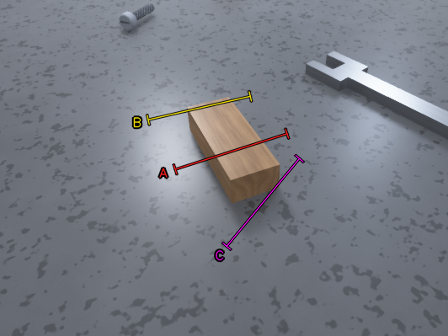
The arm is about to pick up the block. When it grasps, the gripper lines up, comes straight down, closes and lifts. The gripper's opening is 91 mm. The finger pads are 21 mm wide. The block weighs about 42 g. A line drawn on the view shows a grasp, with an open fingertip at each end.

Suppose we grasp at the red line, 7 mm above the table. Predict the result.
It's held firmly, and lifts cleanly.
